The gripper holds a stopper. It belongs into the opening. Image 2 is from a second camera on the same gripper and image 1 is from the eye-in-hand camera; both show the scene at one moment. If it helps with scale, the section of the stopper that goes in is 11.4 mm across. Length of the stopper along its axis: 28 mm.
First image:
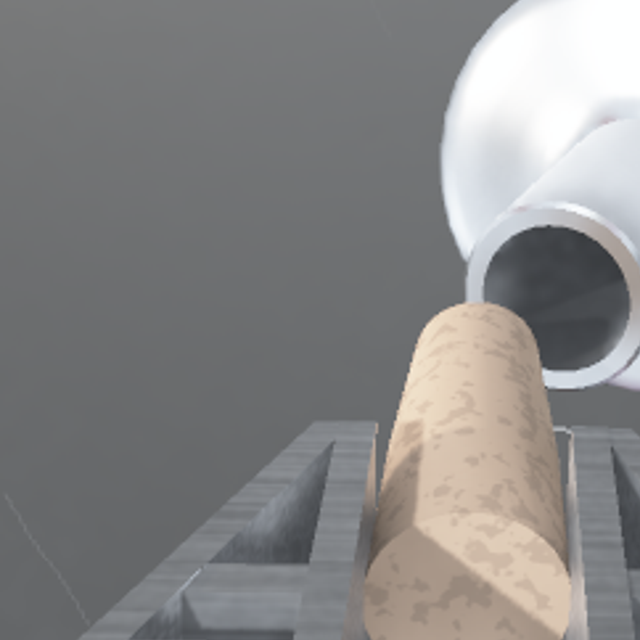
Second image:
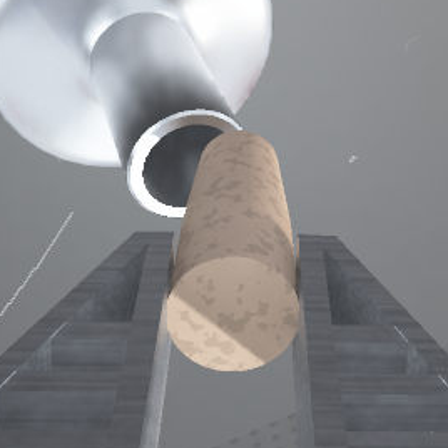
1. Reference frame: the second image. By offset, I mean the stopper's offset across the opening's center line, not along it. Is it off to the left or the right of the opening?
right

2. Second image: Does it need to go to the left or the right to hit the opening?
left

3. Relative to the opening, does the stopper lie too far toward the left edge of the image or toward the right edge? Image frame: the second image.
It lies too far toward the right edge.

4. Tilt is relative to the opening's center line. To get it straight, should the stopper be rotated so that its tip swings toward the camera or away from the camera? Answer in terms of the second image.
Toward the camera

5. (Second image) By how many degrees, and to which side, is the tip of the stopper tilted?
14° to the right

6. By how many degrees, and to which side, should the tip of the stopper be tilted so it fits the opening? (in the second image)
14° to the left

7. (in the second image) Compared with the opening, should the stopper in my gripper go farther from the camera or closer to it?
It should go farther from the camera.

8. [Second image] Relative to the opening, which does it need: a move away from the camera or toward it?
away

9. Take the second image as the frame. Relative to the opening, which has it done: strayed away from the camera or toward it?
toward
